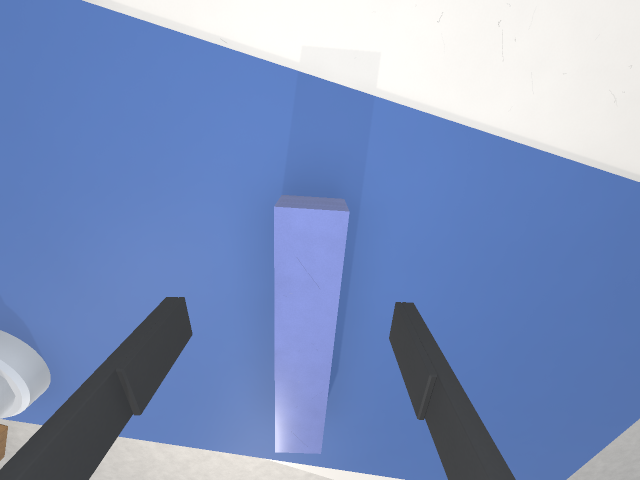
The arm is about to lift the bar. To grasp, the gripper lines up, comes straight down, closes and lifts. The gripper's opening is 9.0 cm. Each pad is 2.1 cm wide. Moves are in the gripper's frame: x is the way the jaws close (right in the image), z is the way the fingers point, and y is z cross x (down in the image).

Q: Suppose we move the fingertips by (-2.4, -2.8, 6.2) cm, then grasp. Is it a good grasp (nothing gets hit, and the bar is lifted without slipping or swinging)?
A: No

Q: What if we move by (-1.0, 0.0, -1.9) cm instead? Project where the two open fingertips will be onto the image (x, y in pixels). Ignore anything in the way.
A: (137, 349) and (379, 354)

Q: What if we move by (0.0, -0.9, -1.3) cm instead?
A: (169, 320) and (404, 325)
